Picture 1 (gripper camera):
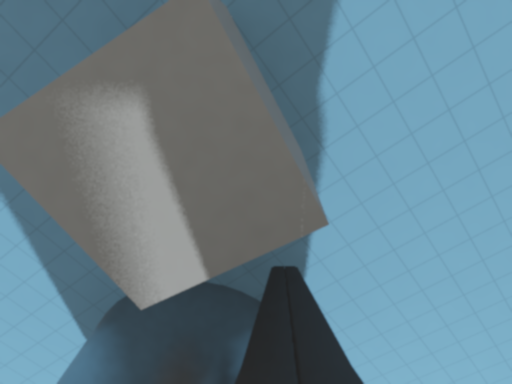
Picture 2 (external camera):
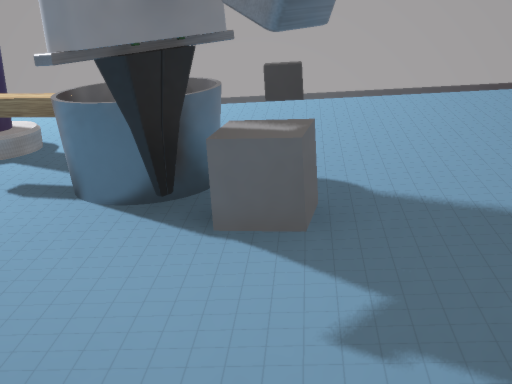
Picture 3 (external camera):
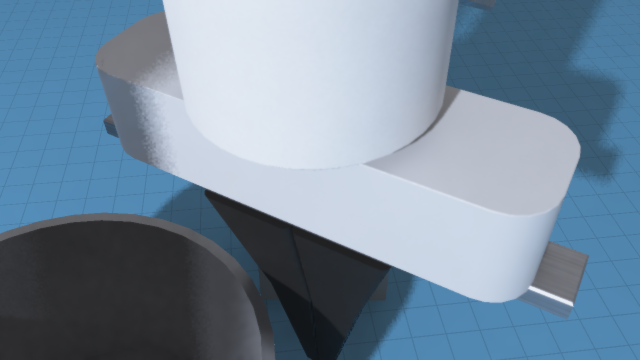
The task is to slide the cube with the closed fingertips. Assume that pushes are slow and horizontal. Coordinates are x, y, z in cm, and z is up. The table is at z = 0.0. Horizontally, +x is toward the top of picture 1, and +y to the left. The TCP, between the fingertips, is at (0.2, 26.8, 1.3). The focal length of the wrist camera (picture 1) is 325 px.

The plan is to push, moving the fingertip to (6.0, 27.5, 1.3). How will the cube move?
It slides, and turns counterclockwise by about 30° (seen from above).

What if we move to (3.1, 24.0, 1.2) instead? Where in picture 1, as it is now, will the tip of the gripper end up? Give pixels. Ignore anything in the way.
(367, 200)

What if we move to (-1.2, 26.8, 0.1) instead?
(280, 276)
